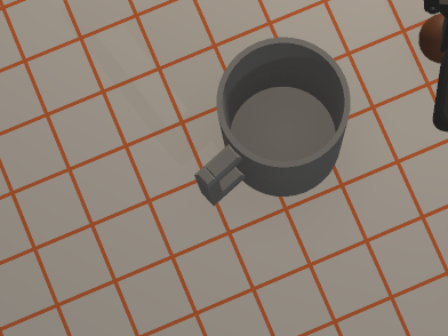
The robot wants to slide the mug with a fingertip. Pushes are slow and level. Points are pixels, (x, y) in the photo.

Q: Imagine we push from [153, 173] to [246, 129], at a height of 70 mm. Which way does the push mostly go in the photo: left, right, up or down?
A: right

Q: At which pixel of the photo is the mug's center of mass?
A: [276, 131]

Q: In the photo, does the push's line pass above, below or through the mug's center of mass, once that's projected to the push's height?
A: Through it

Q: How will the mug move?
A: It slides along with almost no turn.
